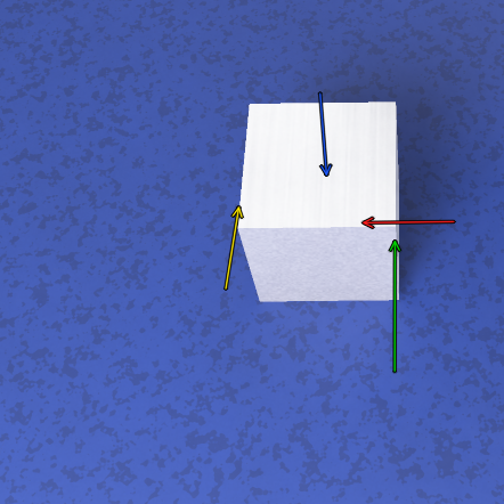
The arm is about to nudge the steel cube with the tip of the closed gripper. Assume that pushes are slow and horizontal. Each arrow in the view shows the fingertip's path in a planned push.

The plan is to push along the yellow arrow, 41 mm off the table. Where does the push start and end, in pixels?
From [225, 288] to [238, 207]

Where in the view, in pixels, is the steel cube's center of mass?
[326, 204]

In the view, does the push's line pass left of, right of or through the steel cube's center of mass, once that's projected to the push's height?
Left of it

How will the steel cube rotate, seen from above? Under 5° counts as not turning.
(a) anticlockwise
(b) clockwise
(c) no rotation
b
